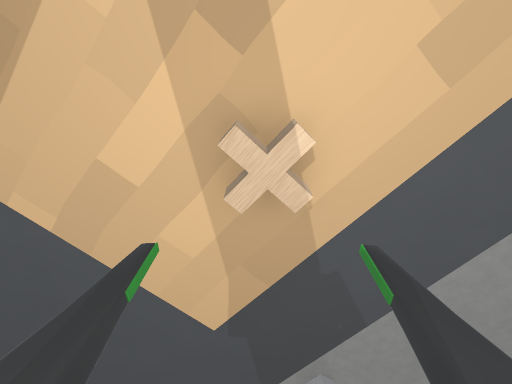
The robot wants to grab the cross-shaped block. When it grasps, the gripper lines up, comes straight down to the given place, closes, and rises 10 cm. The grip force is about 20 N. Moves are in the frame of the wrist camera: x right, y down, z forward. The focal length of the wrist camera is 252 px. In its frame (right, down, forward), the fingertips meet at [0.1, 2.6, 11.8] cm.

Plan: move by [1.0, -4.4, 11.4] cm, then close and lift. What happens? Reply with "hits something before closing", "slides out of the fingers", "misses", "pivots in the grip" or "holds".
holds

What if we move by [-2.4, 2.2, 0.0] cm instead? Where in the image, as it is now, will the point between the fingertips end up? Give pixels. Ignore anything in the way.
[206, 294]

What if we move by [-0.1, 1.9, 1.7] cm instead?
[255, 275]

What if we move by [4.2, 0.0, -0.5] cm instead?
[352, 249]

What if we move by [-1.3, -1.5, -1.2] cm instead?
[228, 218]

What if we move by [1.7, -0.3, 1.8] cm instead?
[289, 234]

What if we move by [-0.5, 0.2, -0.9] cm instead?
[247, 257]
